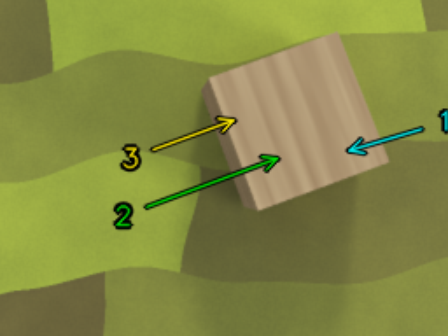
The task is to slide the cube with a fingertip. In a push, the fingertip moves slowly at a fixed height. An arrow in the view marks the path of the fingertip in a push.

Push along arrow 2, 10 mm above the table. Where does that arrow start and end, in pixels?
From (146, 206) to (277, 158)

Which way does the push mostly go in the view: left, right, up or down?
right

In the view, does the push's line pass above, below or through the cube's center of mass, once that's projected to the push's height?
Below it

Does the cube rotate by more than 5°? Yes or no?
Yes
